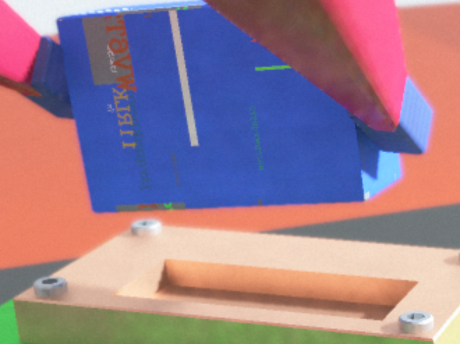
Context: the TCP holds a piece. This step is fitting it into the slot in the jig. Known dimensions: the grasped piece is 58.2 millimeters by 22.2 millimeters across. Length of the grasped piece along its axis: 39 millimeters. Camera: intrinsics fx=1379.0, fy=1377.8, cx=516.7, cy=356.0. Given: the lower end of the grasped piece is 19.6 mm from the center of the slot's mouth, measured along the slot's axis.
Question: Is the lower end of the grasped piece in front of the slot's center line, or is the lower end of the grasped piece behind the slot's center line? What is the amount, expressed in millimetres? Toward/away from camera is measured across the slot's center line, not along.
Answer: 1 mm behind
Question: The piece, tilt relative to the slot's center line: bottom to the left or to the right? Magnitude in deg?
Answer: 4 degrees right
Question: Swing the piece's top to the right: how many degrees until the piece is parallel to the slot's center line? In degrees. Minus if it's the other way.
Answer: 4
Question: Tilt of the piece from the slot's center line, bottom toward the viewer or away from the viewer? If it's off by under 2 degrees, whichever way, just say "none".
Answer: Toward
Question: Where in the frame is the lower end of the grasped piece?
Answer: (248, 196)
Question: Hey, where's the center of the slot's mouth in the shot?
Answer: (267, 287)
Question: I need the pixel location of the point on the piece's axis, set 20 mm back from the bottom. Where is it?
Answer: (233, 97)
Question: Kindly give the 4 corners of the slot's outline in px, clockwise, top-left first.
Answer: (111, 294), (165, 258), (419, 281), (382, 320)
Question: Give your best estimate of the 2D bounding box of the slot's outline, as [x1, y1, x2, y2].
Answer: [111, 258, 419, 320]
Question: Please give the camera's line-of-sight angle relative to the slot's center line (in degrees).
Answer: 70
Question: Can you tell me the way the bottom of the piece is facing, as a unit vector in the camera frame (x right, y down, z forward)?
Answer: [0.09, 0.95, 0.31]
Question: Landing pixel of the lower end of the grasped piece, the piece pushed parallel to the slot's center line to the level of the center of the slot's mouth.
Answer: (256, 287)
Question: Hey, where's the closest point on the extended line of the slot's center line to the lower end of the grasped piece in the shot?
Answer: (260, 197)
